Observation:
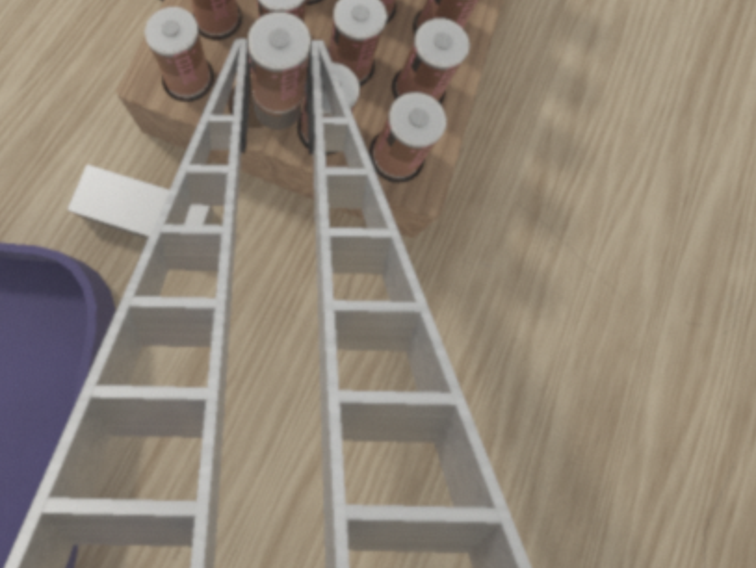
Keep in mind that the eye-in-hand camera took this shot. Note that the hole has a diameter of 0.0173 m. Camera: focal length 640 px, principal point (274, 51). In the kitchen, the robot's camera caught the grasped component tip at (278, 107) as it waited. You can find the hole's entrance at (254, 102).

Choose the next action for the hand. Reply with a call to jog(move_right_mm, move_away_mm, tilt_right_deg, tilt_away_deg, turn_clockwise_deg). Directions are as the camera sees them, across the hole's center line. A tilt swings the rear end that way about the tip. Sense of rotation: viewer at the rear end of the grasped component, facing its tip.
jog(-7.0, 5.0, -1, 2, 0)
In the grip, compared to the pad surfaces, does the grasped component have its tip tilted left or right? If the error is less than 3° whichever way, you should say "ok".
ok
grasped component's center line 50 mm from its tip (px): (279, 39)
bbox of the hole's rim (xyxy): [227, 77, 282, 128]
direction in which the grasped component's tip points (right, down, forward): [0.00, 0.39, 0.92]
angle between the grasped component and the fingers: 66°
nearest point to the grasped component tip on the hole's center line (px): (253, 93)
